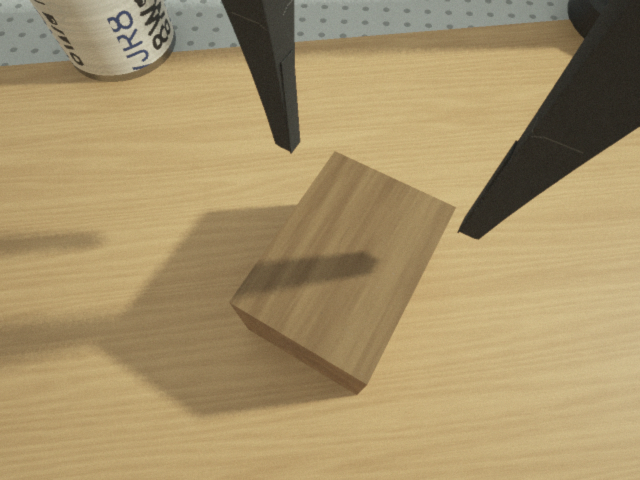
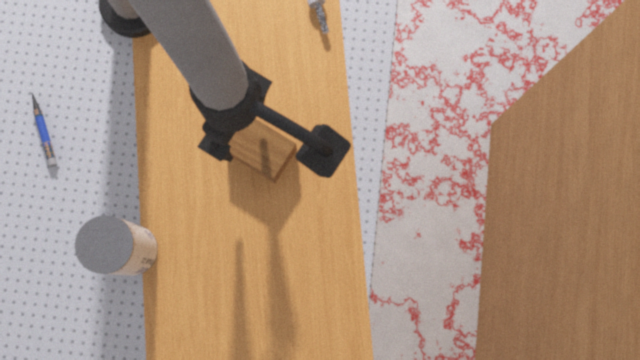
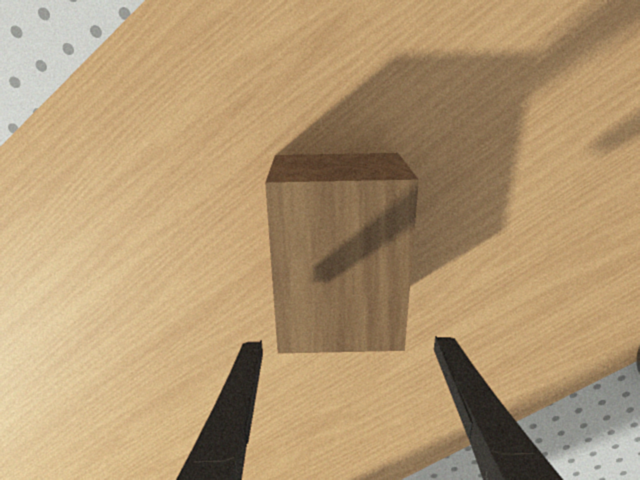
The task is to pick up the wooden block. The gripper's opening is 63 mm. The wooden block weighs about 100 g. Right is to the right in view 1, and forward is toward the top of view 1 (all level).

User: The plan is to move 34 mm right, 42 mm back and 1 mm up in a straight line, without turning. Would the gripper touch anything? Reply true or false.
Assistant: false
